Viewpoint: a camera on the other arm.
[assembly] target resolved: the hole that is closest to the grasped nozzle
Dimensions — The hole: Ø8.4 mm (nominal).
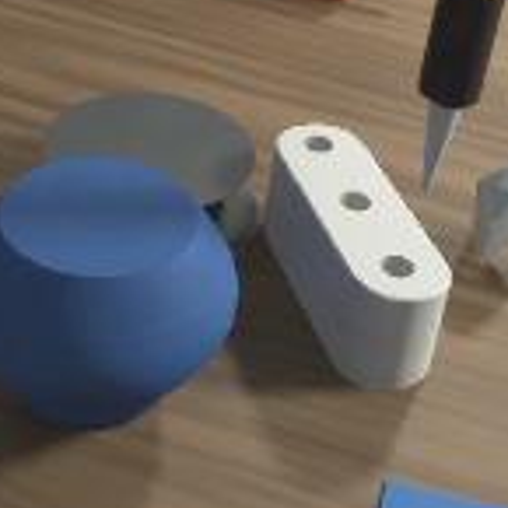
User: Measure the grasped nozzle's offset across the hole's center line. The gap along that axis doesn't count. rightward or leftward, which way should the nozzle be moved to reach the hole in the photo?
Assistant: leftward

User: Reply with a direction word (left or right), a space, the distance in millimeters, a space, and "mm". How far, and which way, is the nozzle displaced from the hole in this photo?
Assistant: right 2 mm

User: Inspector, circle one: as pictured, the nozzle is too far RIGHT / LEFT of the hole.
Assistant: Right
